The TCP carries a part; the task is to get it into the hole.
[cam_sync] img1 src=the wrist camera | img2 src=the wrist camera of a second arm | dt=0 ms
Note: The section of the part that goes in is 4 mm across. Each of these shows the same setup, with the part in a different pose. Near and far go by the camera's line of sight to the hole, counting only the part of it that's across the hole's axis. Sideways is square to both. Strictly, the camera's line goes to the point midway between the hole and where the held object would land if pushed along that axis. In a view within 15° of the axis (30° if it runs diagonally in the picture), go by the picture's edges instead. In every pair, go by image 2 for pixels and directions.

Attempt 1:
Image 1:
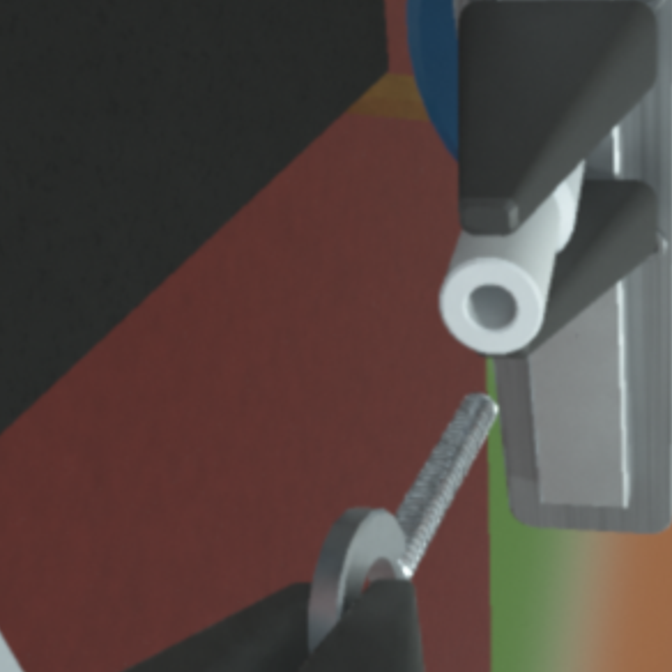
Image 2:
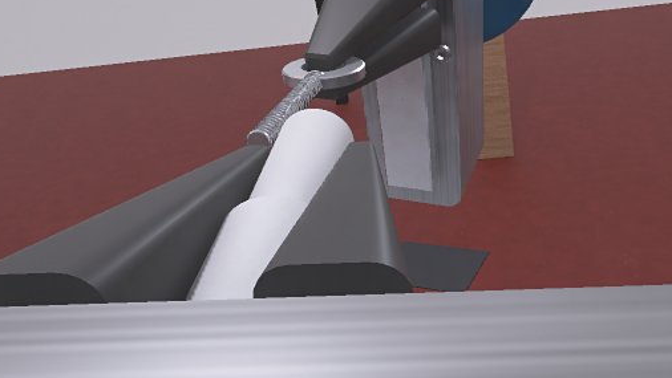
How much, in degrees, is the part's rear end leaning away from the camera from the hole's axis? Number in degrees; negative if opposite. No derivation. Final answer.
3
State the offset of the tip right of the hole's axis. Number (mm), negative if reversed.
-8
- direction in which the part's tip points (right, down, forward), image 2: [-0.09, 0.41, -0.91]

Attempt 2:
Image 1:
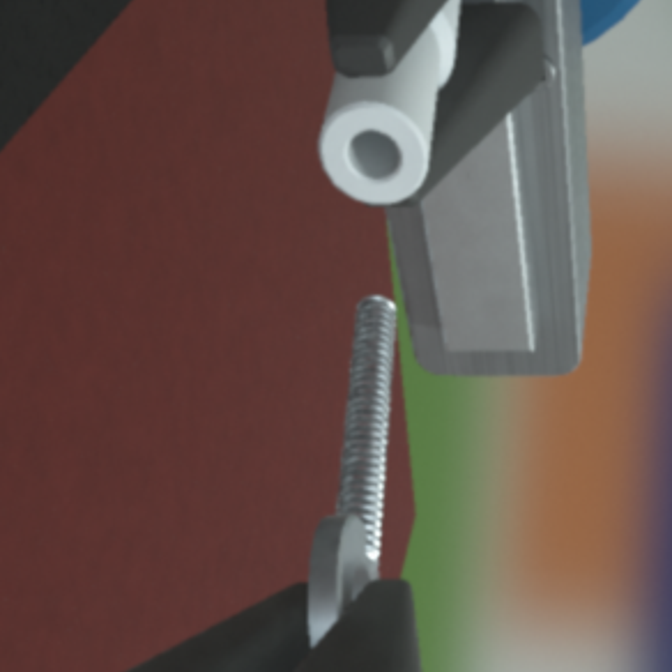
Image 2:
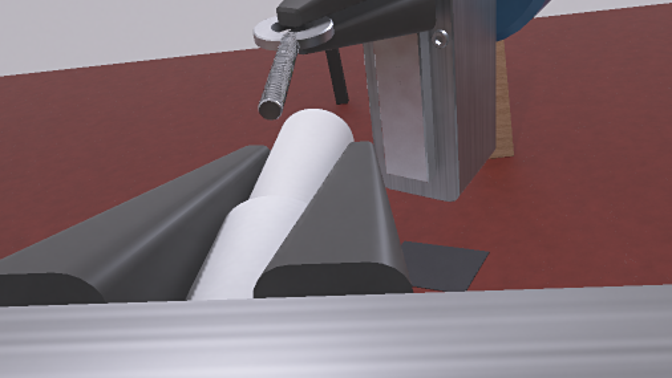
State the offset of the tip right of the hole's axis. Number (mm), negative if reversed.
-8
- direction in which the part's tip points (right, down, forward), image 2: [0.11, 0.52, -0.85]
